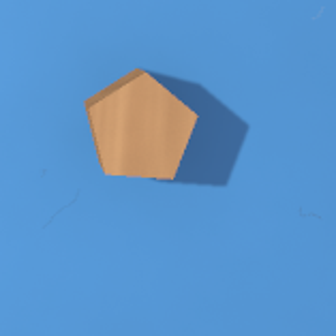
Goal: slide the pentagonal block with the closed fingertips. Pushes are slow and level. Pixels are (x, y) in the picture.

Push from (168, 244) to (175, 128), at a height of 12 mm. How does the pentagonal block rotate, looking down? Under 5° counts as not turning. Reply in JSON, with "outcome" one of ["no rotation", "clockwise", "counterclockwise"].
{"outcome": "counterclockwise"}
